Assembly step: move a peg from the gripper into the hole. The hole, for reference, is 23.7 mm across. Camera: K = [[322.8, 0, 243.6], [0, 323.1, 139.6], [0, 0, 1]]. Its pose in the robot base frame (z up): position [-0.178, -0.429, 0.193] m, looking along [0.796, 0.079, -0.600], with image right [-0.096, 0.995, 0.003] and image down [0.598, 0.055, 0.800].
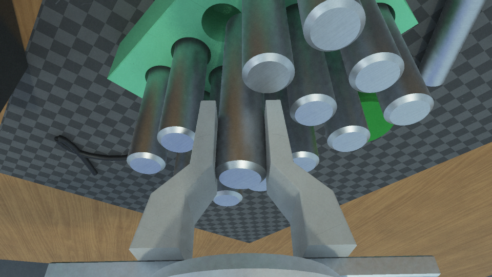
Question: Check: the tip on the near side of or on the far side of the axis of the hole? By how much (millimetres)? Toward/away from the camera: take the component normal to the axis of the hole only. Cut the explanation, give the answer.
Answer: 1 mm to the far side

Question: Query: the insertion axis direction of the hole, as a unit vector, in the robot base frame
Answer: [0.00, 0.00, -1.00]

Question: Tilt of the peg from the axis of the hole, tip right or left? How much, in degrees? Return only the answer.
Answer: 1° right

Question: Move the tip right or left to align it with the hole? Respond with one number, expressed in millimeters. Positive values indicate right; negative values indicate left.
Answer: -11

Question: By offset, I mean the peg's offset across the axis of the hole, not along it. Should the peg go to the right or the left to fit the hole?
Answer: It should go to the left.

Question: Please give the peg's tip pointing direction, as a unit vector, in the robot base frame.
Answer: [-0.01, 0.02, -1.00]

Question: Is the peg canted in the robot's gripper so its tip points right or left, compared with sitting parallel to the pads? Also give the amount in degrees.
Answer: 2° right

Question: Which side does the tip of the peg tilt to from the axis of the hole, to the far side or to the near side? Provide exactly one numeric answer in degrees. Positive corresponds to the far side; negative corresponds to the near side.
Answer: -1
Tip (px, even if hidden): (243, 27)
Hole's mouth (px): (223, 23)
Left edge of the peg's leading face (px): (229, 26)
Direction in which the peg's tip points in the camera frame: [0.01, -0.81, 0.59]
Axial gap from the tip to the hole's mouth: 0 mm
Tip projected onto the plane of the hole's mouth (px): (243, 26)
